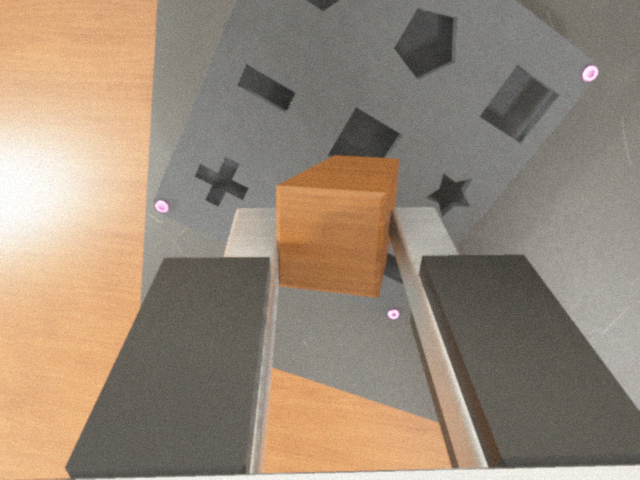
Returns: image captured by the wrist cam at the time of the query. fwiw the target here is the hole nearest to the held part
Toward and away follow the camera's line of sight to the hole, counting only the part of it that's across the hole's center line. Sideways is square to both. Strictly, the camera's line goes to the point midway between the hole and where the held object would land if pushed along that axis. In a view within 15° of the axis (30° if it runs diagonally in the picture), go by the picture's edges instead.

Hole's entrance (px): (364, 145)
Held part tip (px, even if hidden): (364, 188)
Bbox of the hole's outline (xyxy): [327, 107, 403, 180]
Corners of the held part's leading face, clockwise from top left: (337, 158), (396, 161), (391, 218), (335, 214)
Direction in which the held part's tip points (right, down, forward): [0.22, -0.29, 0.93]
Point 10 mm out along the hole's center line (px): (367, 151)
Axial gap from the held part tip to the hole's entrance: 39.3 mm
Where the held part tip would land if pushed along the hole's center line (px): (355, 160)
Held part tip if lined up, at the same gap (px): (375, 171)
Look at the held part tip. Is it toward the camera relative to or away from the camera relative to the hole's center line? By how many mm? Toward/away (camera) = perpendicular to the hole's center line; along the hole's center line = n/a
Away, 5.4 mm
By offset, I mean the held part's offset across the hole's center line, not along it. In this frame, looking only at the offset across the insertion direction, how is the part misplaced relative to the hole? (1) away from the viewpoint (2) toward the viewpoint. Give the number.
1
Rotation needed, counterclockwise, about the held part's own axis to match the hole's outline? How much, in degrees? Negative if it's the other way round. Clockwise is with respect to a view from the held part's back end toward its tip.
-29
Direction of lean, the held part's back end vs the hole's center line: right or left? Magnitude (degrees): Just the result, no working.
Left, 8°
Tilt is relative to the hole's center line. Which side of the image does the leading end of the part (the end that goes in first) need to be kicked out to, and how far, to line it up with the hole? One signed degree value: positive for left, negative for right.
8°
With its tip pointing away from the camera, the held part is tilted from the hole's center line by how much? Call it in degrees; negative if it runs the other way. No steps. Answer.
16
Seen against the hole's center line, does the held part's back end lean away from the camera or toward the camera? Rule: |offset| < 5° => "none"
Toward
